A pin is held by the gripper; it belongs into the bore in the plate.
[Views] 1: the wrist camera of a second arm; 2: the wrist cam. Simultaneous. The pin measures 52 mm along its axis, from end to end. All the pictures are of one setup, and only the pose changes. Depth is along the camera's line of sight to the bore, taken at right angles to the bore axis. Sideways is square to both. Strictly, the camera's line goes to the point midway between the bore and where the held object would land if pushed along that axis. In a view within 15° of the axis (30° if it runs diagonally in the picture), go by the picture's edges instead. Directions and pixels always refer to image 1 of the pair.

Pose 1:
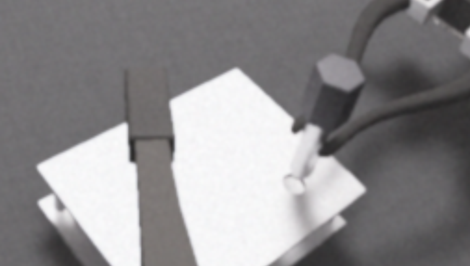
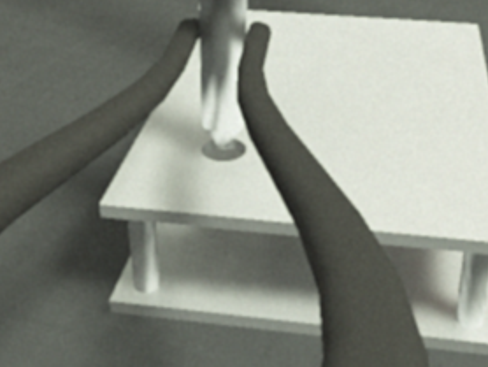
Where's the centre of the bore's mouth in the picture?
(293, 183)

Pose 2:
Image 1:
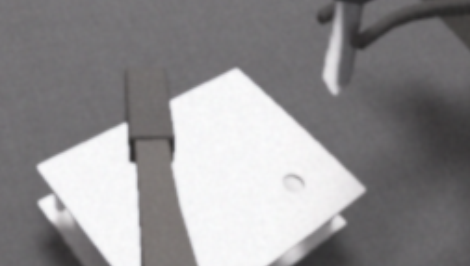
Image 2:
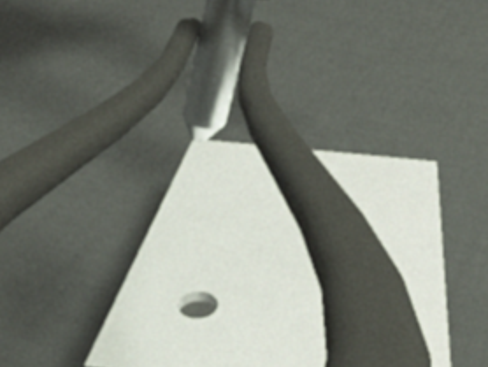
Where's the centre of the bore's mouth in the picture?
(293, 183)

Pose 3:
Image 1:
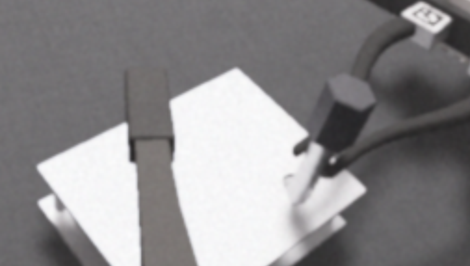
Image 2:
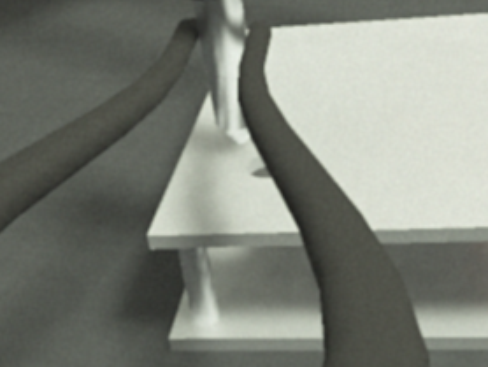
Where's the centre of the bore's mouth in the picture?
(293, 183)

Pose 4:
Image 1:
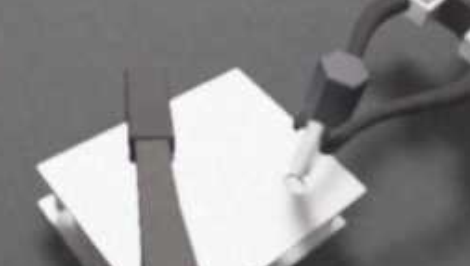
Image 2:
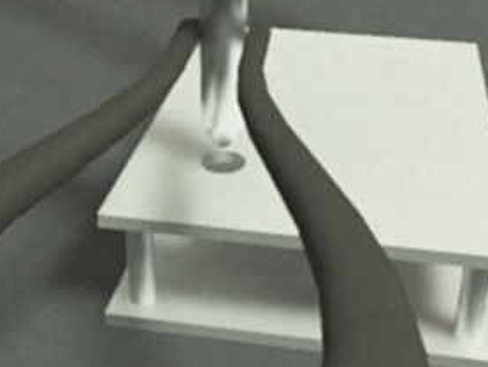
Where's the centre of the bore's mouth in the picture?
(293, 183)

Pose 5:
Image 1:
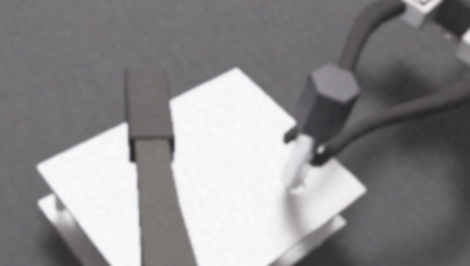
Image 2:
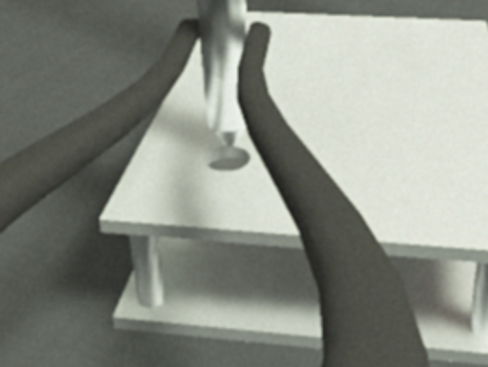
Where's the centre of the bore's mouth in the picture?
(293, 183)

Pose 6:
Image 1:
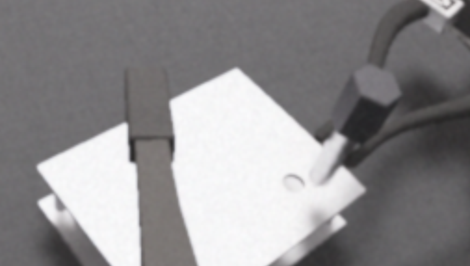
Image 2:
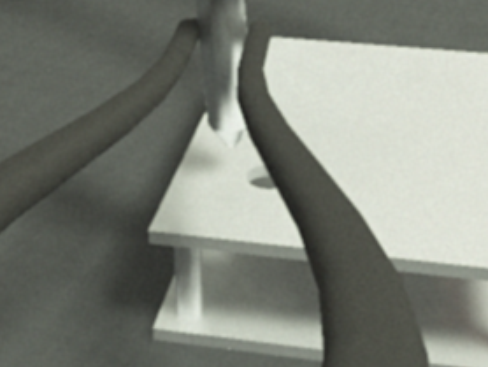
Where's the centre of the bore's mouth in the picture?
(293, 183)
